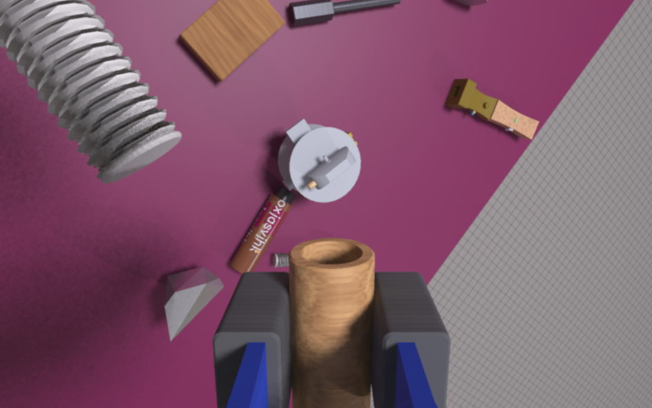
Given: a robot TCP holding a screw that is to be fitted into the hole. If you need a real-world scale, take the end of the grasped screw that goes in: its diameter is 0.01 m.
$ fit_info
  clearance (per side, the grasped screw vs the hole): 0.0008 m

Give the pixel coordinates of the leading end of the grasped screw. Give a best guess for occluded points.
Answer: x=144, y=160
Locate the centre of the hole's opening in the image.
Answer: x=331, y=252
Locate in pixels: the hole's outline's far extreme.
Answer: x=327, y=241
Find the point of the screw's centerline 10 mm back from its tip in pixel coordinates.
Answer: x=87, y=80
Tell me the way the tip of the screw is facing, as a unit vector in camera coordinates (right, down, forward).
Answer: [0.55, 0.83, 0.14]
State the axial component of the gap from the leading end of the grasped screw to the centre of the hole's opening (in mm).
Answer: 23.1
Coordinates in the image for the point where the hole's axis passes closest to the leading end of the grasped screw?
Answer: x=332, y=126
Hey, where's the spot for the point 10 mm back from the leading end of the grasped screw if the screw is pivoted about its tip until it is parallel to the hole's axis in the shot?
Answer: x=134, y=63
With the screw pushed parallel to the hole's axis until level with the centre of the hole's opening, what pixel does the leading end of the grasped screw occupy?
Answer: x=164, y=347
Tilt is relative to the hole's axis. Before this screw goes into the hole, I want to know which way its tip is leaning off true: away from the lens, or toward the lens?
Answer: Toward the lens
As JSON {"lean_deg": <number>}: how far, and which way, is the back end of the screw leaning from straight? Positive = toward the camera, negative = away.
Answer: {"lean_deg": -12}
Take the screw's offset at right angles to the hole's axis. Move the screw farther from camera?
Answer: Yes
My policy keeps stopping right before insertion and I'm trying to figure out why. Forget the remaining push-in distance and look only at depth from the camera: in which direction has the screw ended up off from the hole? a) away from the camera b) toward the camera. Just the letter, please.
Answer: b
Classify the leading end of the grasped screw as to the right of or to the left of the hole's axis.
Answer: Left
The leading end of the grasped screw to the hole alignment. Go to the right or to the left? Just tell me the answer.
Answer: Right
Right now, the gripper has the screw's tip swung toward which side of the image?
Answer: Right
